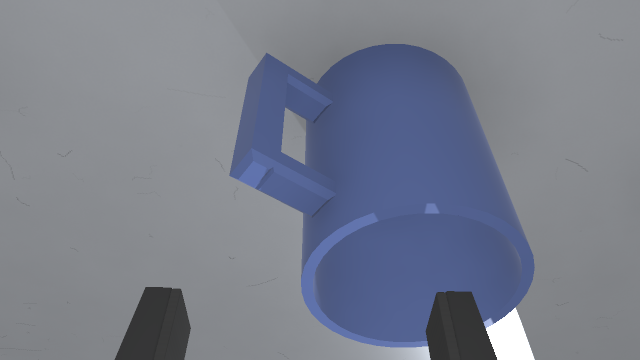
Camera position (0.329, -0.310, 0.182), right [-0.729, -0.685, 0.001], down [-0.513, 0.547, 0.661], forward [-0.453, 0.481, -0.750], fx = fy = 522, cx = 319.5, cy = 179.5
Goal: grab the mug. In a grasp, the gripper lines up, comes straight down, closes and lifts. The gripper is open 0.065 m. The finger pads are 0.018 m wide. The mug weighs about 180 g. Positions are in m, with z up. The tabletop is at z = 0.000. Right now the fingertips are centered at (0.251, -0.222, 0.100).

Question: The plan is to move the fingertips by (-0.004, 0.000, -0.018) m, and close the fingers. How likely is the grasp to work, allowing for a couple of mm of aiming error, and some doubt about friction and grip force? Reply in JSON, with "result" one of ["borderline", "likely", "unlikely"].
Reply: {"result": "likely"}

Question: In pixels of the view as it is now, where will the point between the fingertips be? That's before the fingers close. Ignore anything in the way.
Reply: (321, 264)

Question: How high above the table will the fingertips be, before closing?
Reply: 0.082 m

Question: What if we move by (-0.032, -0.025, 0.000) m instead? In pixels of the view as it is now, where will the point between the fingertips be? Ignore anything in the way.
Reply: (460, 317)
